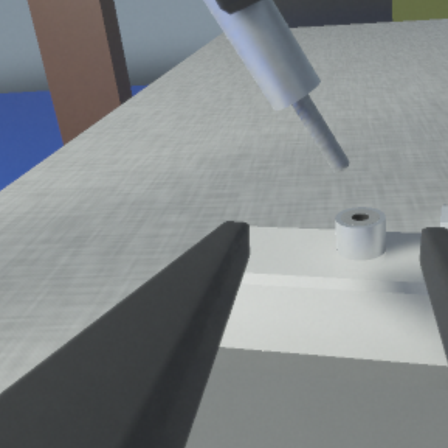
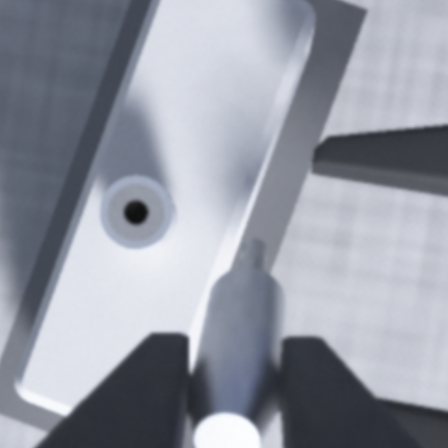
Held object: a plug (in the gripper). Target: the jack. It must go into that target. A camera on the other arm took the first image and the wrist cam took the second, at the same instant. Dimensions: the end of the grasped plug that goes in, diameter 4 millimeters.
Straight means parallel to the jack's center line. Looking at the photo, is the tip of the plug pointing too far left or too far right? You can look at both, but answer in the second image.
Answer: It's pointing too far right.
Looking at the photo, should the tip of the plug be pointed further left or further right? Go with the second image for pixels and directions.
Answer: It should be pointed further left.
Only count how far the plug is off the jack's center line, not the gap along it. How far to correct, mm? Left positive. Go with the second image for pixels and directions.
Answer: 21.3 mm
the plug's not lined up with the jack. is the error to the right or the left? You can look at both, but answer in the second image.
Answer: to the right
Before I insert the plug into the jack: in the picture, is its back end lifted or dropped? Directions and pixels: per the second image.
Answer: Dropped
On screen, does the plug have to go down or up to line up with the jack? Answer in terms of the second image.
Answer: Up
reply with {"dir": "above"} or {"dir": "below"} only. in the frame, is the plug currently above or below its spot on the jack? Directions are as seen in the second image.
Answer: {"dir": "below"}
